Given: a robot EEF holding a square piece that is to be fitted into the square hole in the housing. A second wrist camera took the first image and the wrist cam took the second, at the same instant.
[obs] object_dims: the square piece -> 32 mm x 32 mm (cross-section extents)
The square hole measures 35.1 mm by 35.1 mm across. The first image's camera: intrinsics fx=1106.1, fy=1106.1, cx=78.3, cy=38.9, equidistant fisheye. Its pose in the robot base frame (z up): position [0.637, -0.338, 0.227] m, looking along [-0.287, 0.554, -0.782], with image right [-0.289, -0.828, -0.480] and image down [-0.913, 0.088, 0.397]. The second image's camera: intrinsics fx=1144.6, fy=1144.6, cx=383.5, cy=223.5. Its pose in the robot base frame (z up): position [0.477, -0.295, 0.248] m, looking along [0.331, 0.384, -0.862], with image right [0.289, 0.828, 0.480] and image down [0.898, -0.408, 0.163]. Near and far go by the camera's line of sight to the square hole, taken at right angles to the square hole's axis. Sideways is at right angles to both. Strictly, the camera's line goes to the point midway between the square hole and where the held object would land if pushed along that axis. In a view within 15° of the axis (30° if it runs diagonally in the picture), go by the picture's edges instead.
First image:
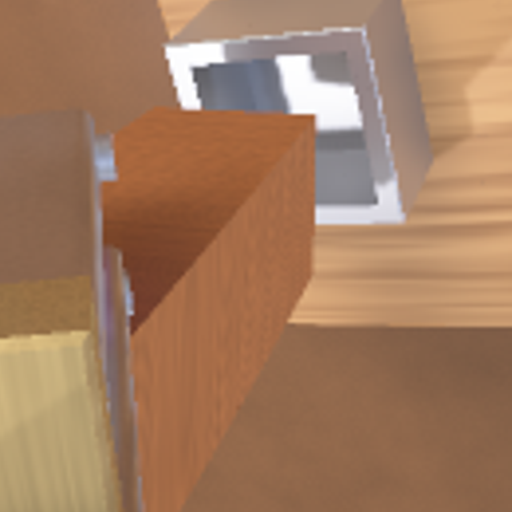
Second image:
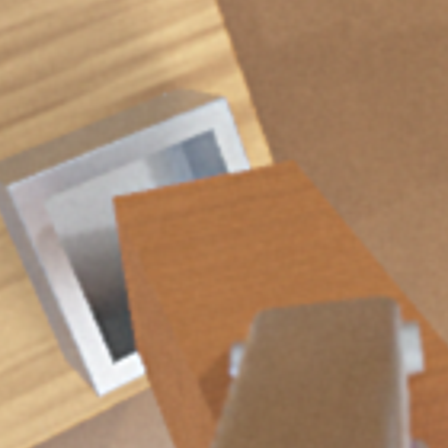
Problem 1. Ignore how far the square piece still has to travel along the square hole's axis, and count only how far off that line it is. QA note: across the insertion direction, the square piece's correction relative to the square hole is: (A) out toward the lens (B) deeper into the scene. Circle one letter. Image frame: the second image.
A

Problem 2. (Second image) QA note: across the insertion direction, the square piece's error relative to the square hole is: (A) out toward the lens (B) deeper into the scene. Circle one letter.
B

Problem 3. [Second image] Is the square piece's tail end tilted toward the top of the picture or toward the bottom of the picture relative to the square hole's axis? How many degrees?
Down, 16 degrees

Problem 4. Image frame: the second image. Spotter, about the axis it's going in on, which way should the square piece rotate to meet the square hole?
Counterclockwise

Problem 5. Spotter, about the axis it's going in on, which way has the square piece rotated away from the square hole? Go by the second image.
Clockwise
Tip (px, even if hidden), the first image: (235, 189)
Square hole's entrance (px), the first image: (284, 135)
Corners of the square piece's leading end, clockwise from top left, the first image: (162, 111), (311, 119), (308, 266), (164, 253)
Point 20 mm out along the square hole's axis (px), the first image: (249, 183)
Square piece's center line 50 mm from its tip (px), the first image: (153, 281)
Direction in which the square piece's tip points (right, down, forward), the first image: [0.38, -0.16, 0.91]
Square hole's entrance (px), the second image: (163, 246)
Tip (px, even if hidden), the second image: (213, 255)
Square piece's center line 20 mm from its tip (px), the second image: (244, 310)
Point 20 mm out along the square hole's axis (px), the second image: (198, 266)
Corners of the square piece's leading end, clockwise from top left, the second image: (118, 198), (285, 164), (297, 306), (142, 344)
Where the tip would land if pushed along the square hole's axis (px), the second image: (175, 235)
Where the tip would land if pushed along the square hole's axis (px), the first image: (271, 139)
